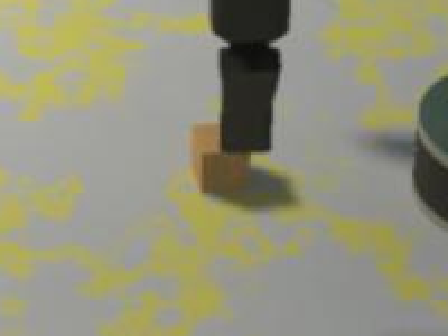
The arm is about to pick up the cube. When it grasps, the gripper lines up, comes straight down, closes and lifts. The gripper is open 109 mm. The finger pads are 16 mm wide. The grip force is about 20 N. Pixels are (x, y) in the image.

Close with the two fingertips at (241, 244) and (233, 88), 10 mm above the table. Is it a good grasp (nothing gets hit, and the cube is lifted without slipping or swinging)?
Yes.
